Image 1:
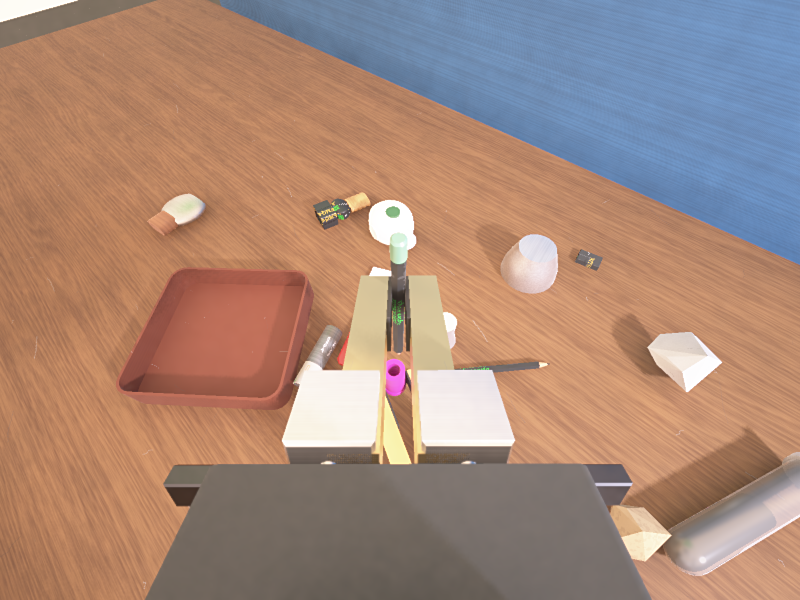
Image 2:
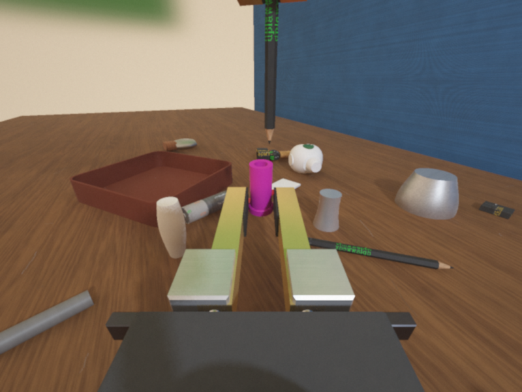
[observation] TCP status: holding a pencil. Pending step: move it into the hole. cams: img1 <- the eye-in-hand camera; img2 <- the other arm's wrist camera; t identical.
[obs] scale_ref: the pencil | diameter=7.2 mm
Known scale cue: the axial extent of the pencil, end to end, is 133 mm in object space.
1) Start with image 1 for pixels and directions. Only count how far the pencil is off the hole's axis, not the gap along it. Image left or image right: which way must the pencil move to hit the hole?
Image left
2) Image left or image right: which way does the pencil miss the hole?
Image right
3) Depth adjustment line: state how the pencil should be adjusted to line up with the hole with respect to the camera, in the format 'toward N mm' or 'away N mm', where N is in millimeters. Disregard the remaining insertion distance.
toward 7.5 mm
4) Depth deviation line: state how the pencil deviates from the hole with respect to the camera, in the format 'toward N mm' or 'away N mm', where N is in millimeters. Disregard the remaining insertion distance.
away 7.5 mm
